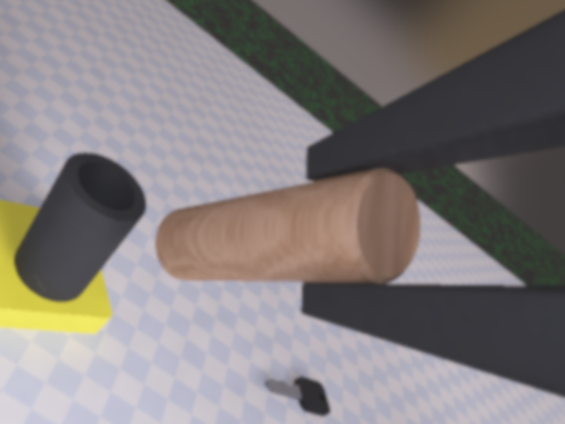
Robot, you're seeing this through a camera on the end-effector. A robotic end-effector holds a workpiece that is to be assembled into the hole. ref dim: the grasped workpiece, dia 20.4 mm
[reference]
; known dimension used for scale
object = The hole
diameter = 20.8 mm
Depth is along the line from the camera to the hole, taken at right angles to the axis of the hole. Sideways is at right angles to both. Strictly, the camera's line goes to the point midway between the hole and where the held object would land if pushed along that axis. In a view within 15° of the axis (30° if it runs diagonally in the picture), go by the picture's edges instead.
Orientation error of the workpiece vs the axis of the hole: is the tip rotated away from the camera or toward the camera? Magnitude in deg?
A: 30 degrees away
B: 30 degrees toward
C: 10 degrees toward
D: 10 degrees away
A
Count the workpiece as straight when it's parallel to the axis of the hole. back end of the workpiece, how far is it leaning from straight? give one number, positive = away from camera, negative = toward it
-30°
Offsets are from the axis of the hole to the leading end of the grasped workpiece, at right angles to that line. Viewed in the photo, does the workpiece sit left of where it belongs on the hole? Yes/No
No
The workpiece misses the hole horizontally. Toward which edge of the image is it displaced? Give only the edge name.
right
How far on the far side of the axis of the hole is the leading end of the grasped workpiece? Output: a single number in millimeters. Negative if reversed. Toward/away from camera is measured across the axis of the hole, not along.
-16.2
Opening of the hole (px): (107, 185)
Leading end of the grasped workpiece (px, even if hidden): (183, 244)
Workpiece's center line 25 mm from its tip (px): (244, 239)
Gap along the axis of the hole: 11.5 mm
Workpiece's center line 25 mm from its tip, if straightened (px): (239, 183)
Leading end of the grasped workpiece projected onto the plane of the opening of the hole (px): (161, 268)
